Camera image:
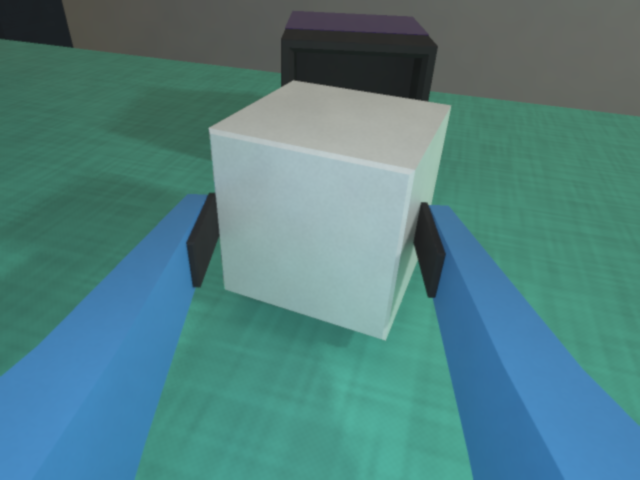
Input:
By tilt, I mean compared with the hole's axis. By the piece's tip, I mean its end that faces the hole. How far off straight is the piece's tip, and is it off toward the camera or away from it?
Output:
4.7°, away from the camera
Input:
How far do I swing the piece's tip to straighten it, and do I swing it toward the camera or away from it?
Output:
4.7°, toward the camera
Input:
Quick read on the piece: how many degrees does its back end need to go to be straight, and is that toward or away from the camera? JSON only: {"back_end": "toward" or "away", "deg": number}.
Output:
{"back_end": "away", "deg": 4.7}
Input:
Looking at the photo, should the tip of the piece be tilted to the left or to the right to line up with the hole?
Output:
To the left.
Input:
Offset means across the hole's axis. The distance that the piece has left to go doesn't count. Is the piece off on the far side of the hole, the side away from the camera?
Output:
No
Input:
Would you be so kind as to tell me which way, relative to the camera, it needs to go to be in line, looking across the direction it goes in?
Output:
Away from the camera
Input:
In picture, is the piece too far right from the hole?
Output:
Yes
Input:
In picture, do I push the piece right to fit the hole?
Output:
No
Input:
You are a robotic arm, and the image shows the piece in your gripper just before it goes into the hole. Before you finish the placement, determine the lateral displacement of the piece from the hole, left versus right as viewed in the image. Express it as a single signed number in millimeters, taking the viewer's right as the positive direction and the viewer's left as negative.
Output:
+0.9 mm
